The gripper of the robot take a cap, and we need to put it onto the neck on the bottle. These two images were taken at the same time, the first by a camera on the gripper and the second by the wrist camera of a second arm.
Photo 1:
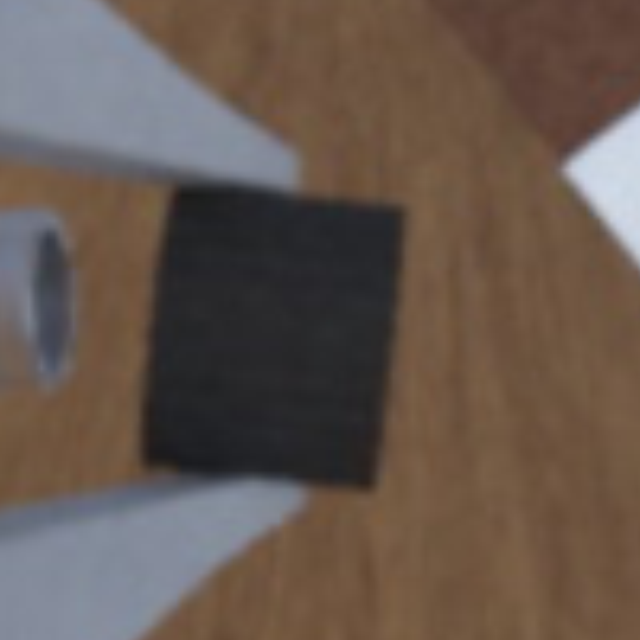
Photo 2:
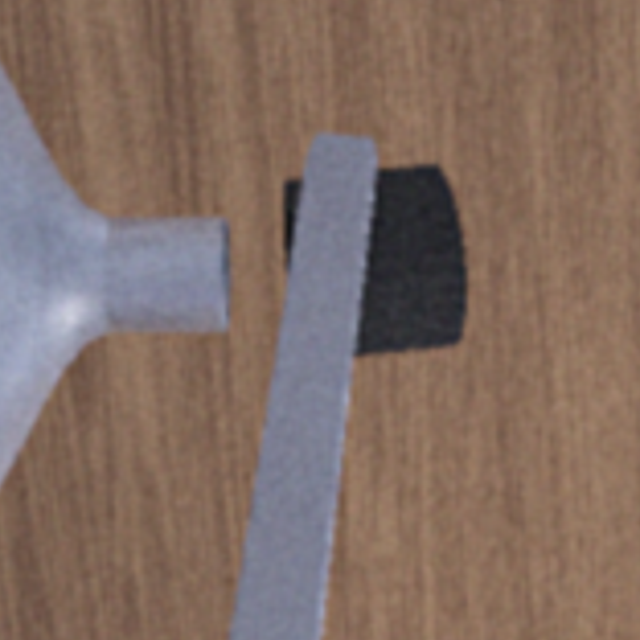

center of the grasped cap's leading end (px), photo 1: (160, 324)
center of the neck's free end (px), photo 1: (52, 300)
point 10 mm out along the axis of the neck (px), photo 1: (230, 297)
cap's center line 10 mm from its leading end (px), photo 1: (339, 344)
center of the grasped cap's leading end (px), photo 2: (296, 270)
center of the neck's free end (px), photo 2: (227, 274)
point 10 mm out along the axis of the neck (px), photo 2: (343, 274)
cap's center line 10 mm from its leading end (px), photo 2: (411, 258)
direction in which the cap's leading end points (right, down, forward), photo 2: [-0.99, 0.11, 0.07]
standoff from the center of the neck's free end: 5.9 mm
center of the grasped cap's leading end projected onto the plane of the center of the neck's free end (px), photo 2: (228, 270)
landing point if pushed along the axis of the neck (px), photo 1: (55, 326)
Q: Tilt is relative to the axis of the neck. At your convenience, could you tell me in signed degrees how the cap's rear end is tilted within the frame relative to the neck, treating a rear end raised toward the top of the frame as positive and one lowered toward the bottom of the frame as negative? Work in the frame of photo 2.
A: +6°
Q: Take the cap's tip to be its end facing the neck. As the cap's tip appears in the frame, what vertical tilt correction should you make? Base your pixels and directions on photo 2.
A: Tip tilted up
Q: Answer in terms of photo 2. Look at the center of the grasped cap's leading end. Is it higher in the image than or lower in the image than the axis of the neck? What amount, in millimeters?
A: 0.4 mm higher
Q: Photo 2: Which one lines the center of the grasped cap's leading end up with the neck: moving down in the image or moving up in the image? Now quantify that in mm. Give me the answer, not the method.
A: 0.4 mm down
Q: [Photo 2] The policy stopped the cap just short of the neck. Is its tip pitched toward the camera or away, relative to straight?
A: Its tip is pitched toward the camera.
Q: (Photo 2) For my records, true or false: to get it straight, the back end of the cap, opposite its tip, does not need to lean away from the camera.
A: True
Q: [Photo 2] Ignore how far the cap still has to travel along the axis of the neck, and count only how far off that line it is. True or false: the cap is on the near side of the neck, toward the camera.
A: False
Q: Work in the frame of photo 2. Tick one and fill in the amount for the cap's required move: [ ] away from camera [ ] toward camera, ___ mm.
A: Toward camera, 1.5 mm
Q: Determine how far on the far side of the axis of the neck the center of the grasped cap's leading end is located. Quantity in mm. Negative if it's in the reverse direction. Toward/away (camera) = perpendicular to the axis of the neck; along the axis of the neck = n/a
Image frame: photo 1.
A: 0.5
